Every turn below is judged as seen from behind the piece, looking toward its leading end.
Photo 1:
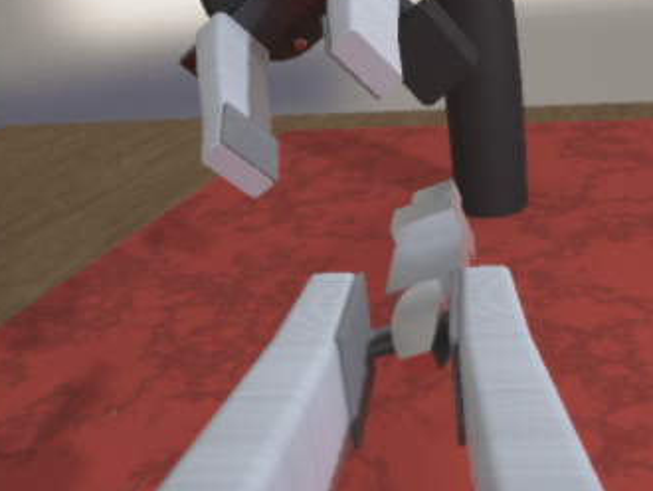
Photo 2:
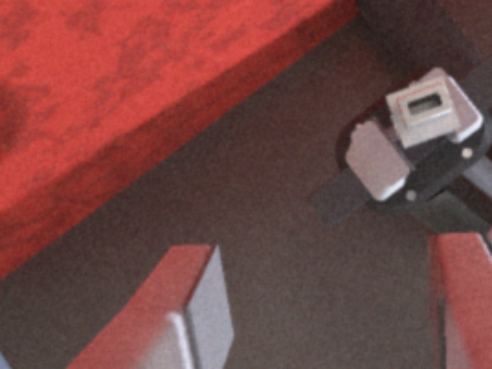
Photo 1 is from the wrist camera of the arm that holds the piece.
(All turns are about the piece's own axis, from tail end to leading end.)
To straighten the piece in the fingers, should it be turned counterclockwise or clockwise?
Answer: Clockwise
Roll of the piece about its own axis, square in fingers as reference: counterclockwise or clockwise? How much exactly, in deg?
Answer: Counterclockwise, 18.0 deg
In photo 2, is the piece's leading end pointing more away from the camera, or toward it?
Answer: Toward
